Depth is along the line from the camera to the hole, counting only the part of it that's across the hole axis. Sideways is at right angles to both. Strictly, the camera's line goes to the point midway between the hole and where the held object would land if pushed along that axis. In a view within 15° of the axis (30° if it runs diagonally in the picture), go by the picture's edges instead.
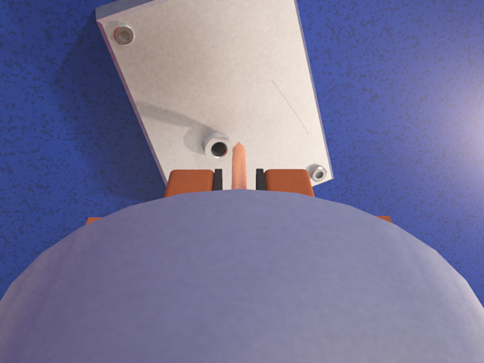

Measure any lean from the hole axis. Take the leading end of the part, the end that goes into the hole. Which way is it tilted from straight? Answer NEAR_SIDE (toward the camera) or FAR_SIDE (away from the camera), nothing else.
FAR_SIDE

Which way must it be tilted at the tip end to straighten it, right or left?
left

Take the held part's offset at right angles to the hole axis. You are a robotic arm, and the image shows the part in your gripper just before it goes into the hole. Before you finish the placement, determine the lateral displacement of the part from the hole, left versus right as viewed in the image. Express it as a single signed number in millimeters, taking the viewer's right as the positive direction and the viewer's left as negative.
+6.4 mm

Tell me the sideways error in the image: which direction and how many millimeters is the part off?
Right, 6.4 mm

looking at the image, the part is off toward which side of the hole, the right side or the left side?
the right side
